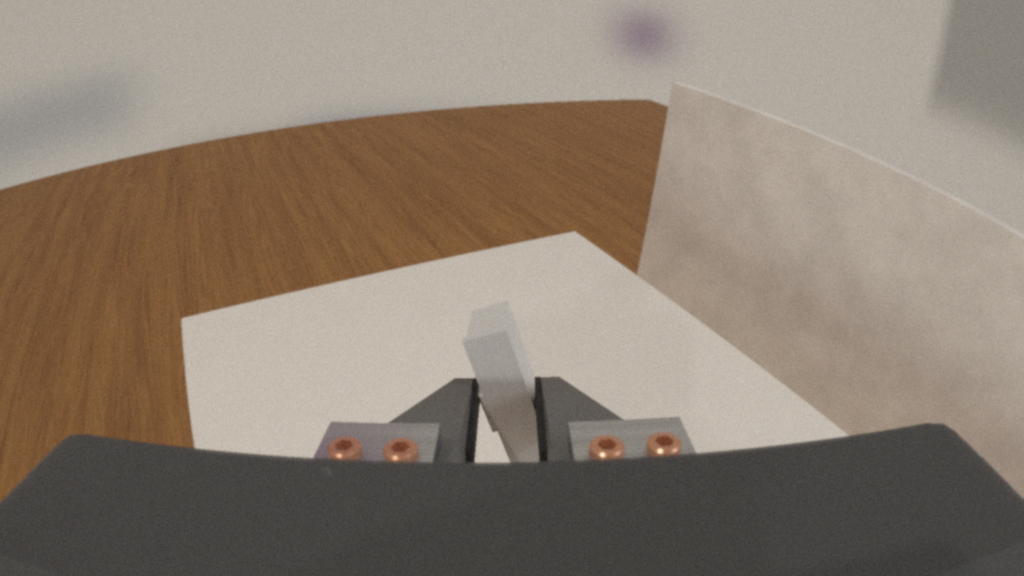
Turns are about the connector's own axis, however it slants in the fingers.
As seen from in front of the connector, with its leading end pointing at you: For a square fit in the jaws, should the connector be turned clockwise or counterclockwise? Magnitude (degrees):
counterclockwise, 16.5°

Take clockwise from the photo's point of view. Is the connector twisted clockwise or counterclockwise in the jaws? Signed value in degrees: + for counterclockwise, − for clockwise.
16.5

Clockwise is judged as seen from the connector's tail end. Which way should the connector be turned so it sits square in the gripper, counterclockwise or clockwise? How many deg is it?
clockwise, 16.5°
